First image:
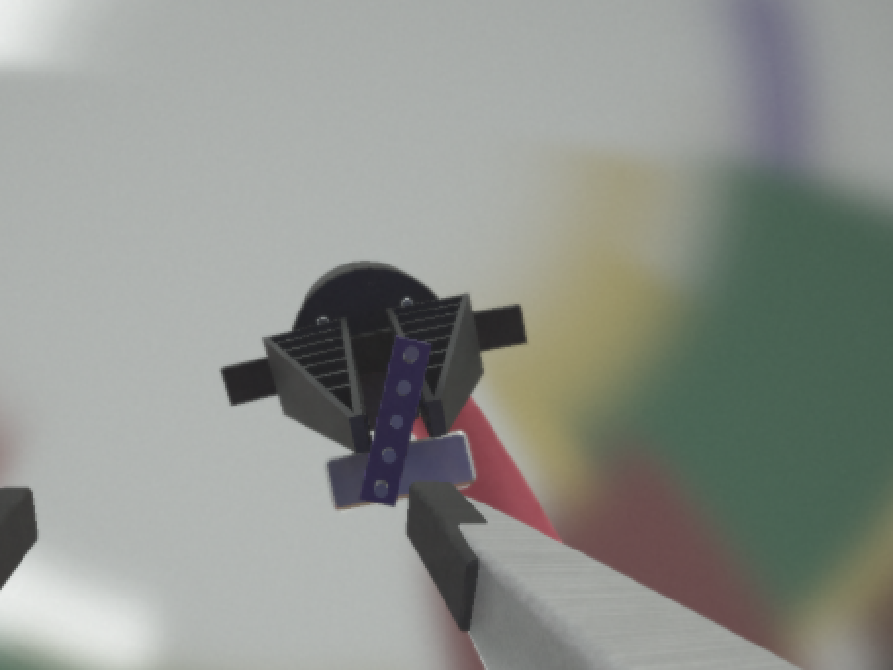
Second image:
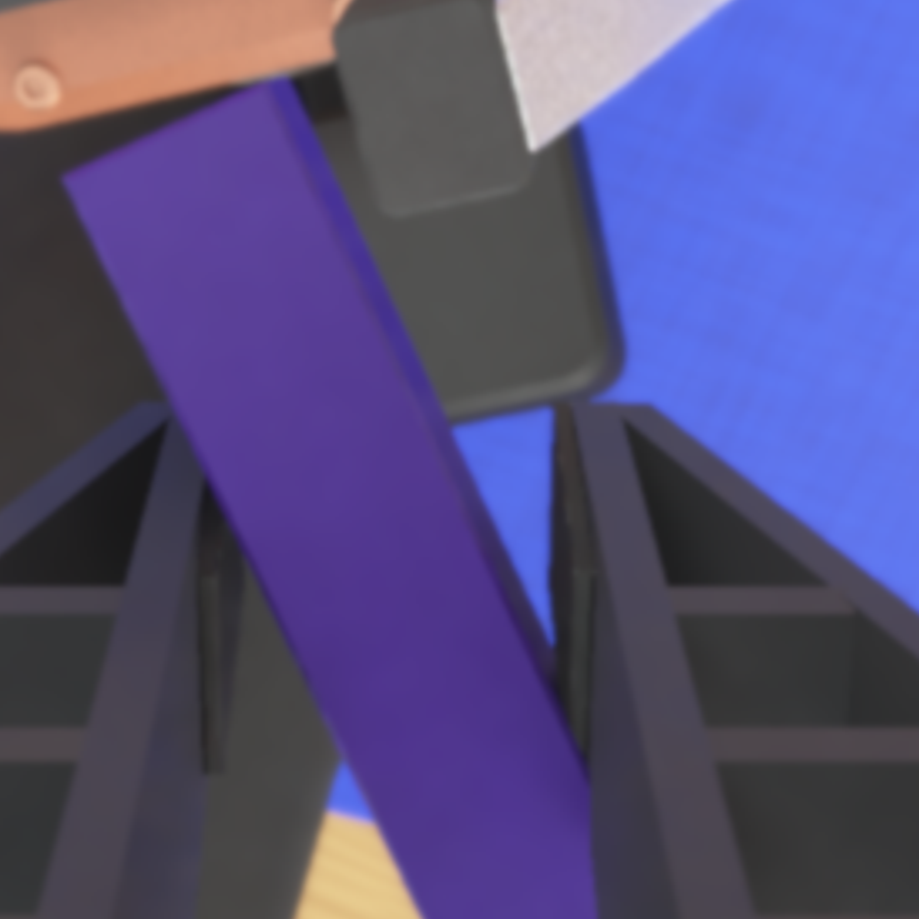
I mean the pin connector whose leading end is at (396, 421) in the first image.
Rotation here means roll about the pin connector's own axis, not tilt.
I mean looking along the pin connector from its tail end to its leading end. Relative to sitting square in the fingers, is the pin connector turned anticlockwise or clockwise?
Anticlockwise

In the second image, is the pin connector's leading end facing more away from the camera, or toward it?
Away
